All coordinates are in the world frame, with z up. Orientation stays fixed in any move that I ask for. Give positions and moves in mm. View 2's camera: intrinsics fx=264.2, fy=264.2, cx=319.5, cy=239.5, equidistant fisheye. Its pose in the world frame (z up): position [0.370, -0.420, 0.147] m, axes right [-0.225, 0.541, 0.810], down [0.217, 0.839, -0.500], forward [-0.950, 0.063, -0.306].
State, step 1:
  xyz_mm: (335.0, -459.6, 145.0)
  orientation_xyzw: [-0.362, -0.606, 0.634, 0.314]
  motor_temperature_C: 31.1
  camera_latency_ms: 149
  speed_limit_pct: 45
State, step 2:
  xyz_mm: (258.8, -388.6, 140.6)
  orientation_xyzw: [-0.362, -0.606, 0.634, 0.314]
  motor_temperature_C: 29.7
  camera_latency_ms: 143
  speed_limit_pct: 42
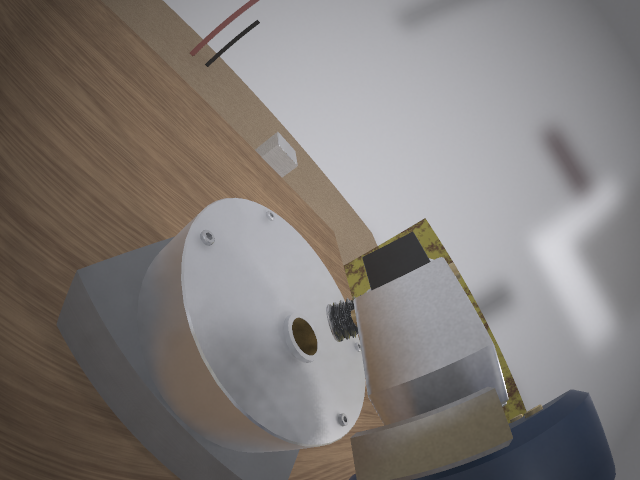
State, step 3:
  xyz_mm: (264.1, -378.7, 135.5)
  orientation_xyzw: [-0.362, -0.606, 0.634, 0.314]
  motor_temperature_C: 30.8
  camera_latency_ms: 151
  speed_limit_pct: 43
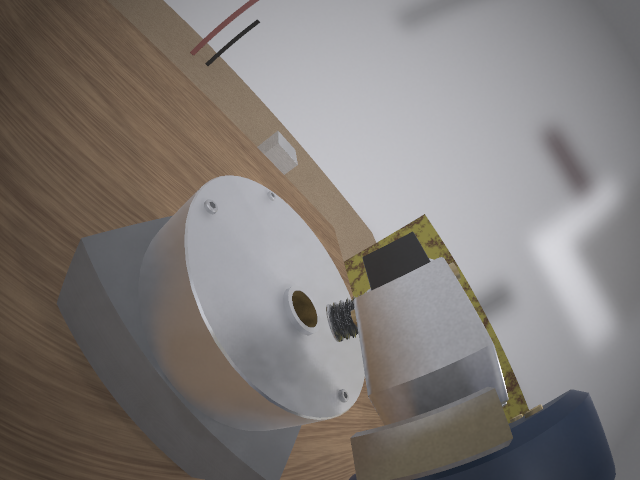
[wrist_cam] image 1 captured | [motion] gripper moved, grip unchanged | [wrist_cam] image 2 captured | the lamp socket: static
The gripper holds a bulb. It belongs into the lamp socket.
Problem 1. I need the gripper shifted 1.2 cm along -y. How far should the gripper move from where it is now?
(0.0, -12.0, 0.0)
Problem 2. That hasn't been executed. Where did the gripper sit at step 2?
(258.8, -388.6, 140.6)
